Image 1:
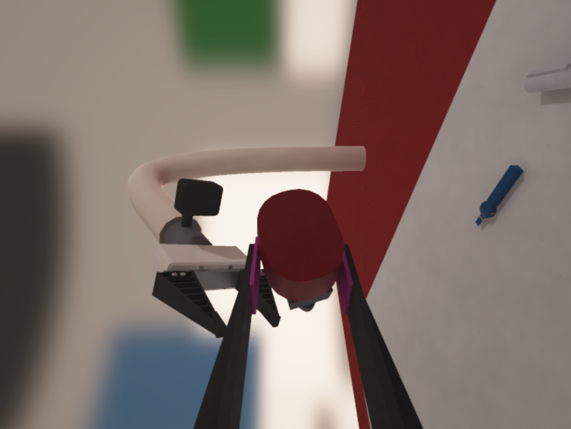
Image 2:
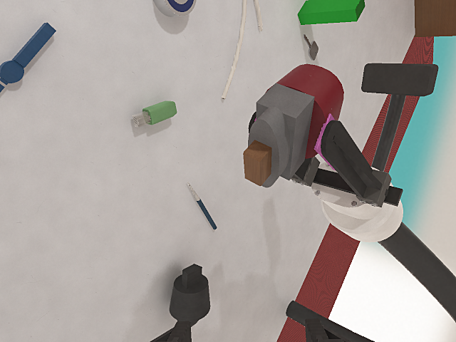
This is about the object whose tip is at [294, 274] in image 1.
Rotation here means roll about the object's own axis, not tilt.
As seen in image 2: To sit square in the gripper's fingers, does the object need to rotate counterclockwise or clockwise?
counterclockwise
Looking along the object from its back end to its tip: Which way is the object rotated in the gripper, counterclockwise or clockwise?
counterclockwise
